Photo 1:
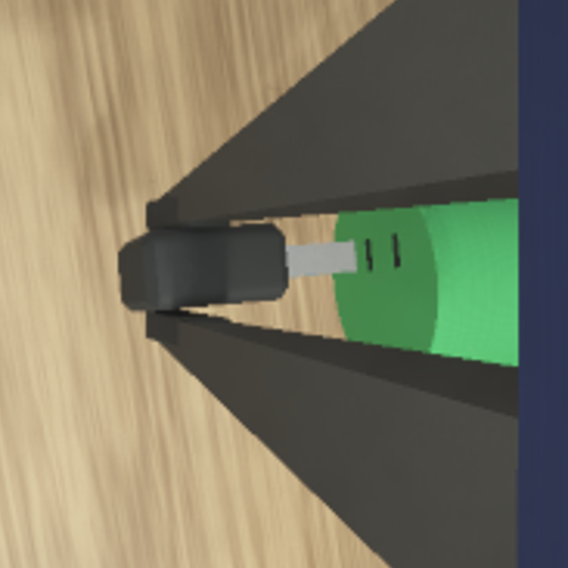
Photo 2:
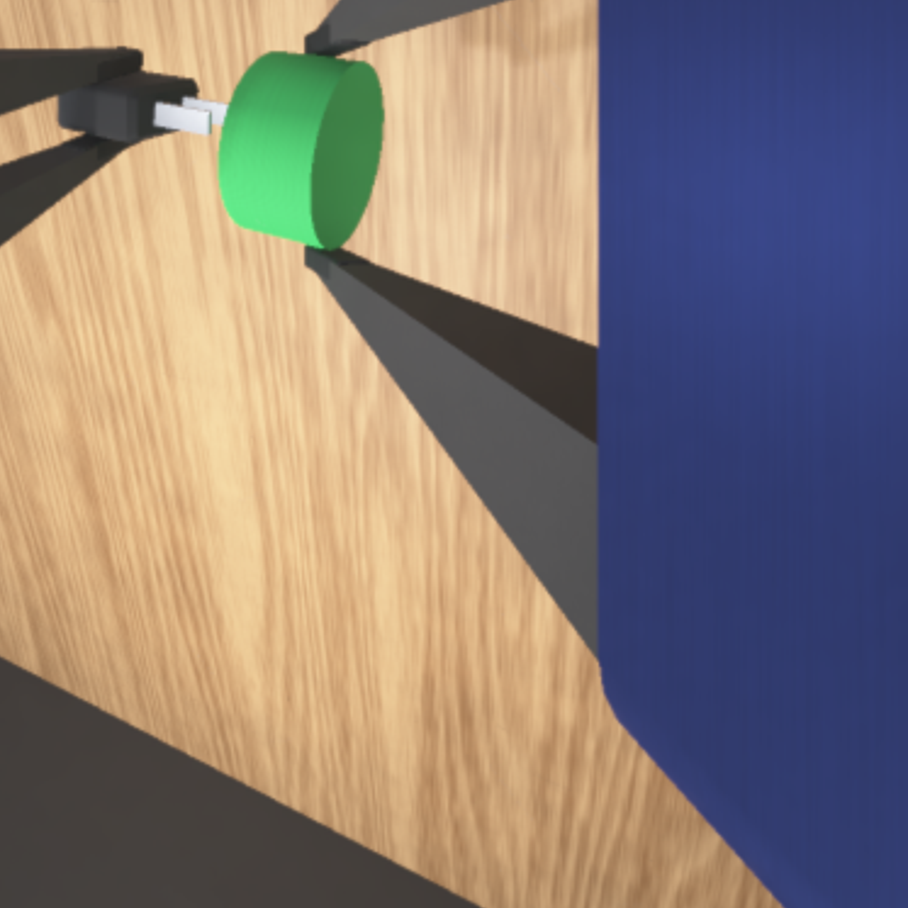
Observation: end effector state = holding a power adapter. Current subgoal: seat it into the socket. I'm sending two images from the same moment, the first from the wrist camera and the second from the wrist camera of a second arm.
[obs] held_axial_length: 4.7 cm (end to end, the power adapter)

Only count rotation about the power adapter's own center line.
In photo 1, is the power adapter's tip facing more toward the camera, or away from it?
away
